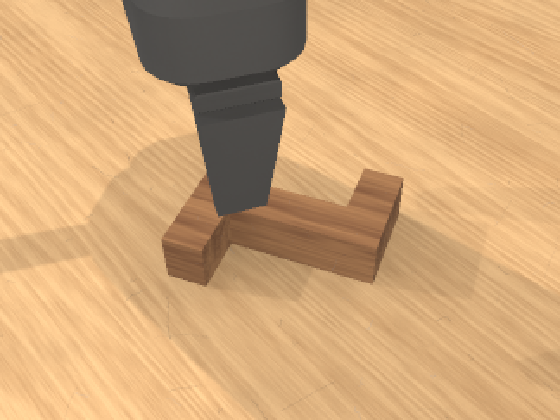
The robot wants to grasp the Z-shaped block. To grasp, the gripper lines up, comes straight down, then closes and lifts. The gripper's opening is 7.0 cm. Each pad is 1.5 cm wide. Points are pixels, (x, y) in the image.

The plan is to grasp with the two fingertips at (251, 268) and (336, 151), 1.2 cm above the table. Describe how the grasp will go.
It's held firmly, and lifts cleanly.
